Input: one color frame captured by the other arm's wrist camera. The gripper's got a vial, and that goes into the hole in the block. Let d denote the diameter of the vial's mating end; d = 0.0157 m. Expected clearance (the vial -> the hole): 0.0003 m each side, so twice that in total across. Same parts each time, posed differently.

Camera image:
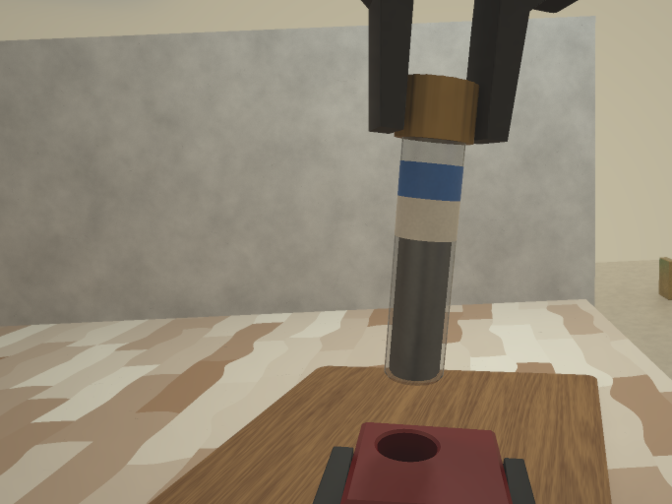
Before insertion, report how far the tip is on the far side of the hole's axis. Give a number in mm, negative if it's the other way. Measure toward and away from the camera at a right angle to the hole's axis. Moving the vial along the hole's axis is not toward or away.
0

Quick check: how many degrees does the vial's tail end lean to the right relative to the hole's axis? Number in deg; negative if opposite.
0

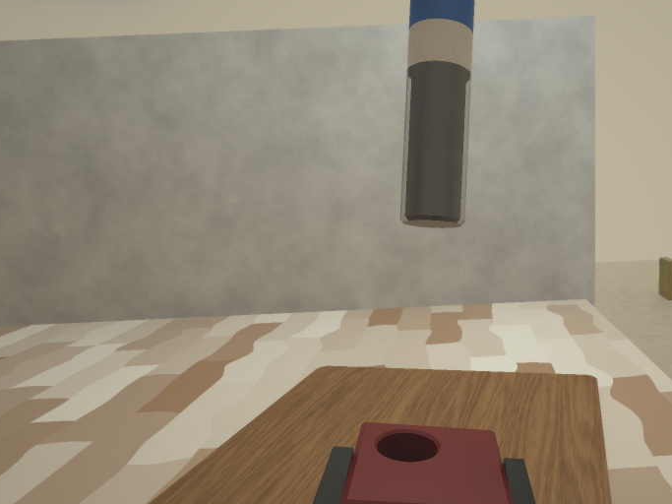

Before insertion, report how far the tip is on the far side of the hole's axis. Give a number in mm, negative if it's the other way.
-6

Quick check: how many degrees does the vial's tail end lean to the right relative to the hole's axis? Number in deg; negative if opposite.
-2

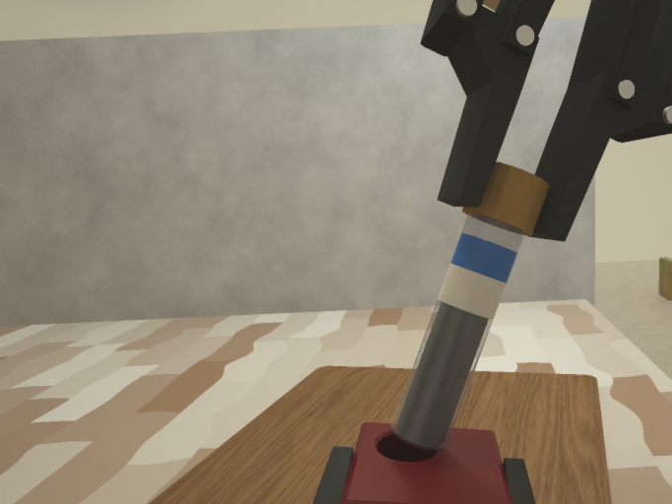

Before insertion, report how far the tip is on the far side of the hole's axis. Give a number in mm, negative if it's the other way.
-2

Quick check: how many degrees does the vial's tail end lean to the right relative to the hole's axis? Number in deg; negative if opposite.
15

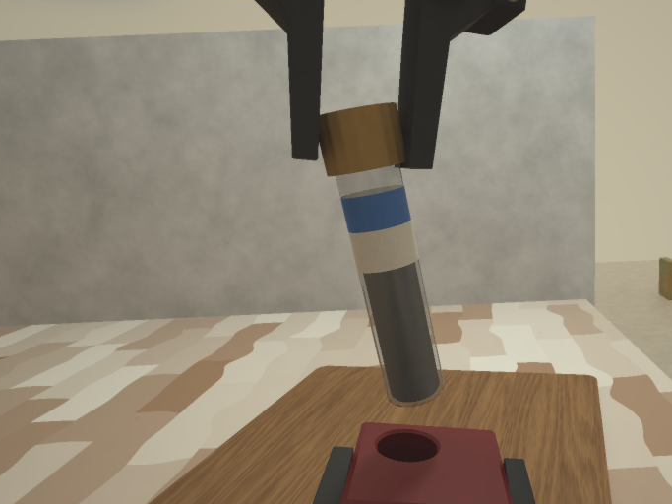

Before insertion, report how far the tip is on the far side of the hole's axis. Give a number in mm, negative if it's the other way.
2

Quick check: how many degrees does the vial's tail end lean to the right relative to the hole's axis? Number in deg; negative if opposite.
-16

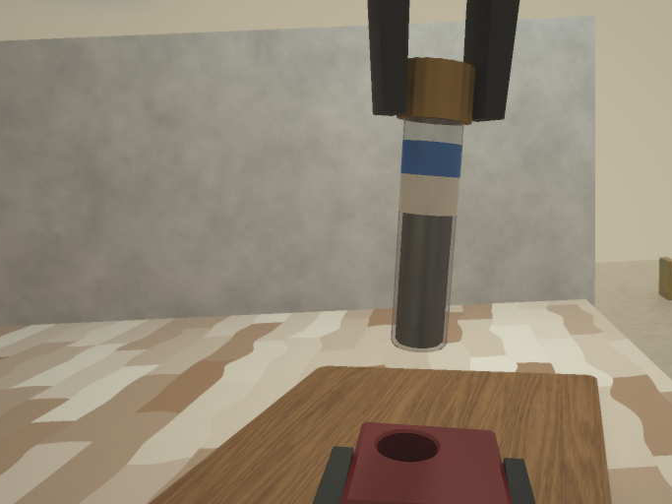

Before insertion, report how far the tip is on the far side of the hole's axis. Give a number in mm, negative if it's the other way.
10

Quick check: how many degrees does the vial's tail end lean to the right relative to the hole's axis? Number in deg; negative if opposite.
-1

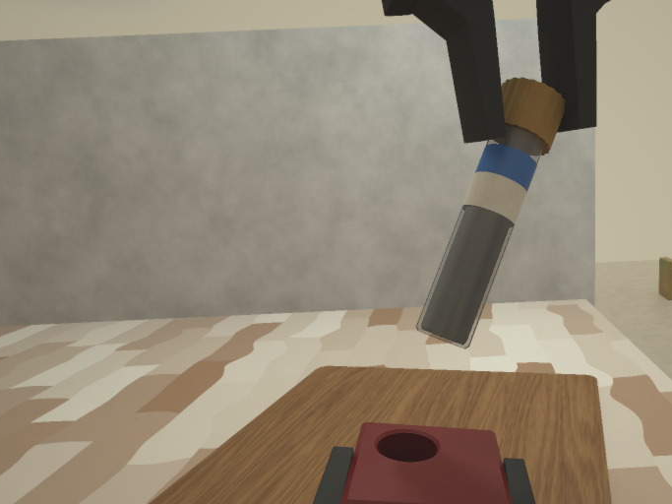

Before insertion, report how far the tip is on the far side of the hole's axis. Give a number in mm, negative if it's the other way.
6

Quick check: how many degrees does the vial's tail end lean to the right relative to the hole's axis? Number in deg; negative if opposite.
16

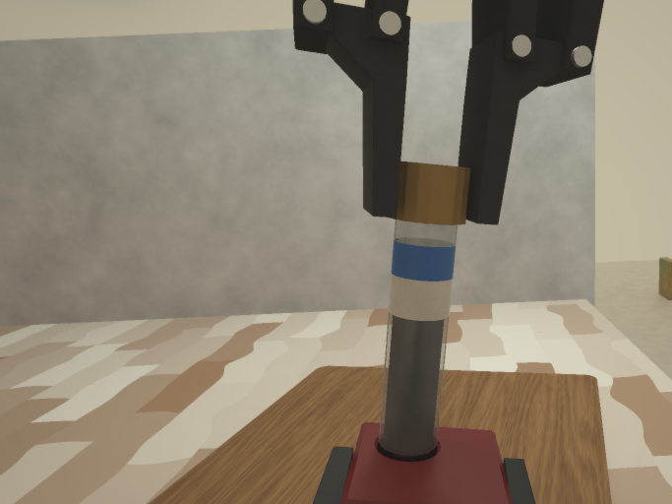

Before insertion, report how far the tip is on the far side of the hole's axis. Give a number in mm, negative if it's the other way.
0

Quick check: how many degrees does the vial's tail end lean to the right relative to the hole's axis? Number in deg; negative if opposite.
0

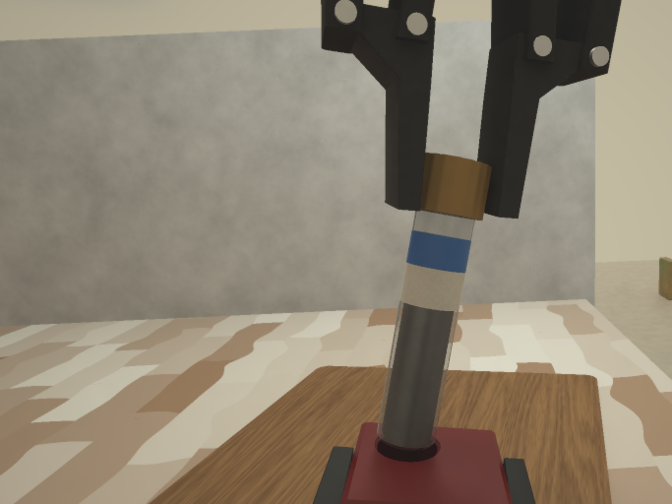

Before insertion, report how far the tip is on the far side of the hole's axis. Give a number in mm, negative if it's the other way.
-2

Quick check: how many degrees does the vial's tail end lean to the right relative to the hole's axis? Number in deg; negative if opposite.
5
